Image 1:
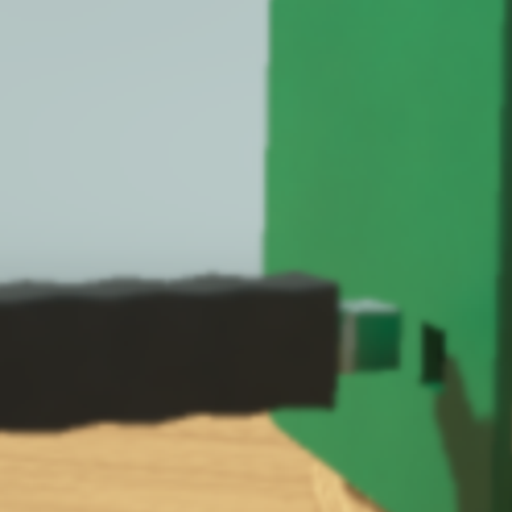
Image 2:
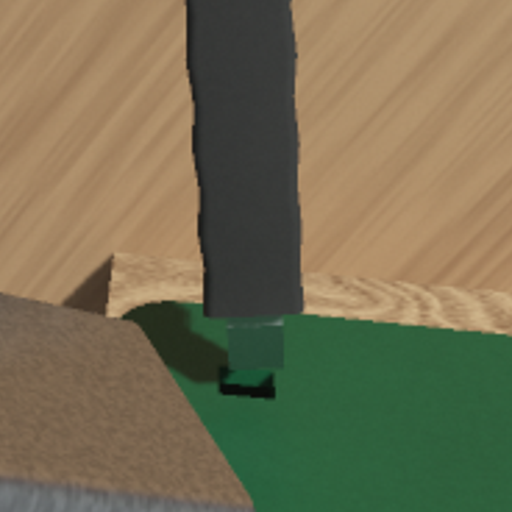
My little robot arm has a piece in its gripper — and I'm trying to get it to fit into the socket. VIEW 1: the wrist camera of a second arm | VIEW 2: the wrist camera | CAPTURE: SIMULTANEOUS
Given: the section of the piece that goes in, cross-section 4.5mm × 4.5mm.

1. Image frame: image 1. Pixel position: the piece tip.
(386, 334)

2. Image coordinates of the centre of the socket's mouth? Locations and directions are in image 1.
(432, 357)

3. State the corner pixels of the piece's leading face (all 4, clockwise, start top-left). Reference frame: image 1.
(373, 300), (403, 308), (400, 370), (370, 359)

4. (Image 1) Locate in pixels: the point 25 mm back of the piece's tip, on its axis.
(68, 353)

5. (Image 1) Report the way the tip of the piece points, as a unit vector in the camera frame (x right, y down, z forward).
[0.84, 0.04, 0.54]

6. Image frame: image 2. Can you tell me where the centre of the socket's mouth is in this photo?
(246, 382)

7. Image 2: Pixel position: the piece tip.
(256, 356)

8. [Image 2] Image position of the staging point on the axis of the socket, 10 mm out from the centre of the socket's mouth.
(261, 277)

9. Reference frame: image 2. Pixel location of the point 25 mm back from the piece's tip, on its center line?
(242, 67)

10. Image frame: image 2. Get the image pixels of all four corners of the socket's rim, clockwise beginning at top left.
(218, 365), (273, 371), (275, 399), (218, 393)

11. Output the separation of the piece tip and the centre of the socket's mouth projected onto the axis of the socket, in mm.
4 mm

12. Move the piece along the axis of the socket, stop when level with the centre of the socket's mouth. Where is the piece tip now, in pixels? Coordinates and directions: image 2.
(250, 393)

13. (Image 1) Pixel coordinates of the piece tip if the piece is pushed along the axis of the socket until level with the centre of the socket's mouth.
(431, 332)

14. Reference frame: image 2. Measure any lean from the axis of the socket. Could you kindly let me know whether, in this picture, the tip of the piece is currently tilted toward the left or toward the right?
The tip is tilted toward the right.

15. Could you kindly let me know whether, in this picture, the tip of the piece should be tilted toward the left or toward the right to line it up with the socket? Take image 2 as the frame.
The tip should be tilted toward the left.

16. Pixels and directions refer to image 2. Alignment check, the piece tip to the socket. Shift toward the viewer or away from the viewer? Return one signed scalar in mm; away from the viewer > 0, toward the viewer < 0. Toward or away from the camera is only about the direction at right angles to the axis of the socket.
2

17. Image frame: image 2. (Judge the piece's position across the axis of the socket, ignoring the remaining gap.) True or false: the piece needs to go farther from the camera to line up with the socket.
True

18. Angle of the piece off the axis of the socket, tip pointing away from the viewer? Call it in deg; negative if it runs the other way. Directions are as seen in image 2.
2

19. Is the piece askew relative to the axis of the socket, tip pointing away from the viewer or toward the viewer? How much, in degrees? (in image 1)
Away, 10°

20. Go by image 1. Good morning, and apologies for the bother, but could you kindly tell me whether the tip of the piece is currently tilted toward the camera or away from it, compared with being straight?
Away
